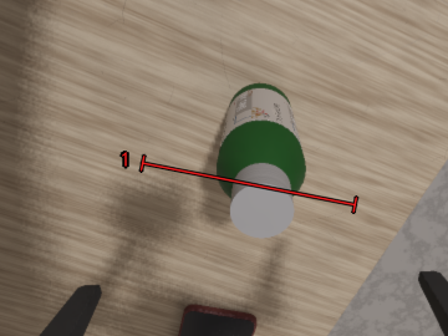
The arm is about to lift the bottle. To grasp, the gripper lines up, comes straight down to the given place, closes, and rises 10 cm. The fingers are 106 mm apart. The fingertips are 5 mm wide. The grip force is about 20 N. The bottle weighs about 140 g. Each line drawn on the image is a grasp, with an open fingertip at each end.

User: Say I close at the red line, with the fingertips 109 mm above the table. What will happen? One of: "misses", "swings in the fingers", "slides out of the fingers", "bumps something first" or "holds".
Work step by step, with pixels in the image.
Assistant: Open fingertips: (142, 163) and (354, 204)
Way in: clear.
The fingers overlap it by 24 mm from their tips.
Width at the pads: 30 mm
Once gripped, the pads press on it about 15° from head-on.
Weight: about 140 g
Center of mass: (260, 144), 1 mm horizontally from the middle of where it's gripped
The pads can hold that.
Answer: holds
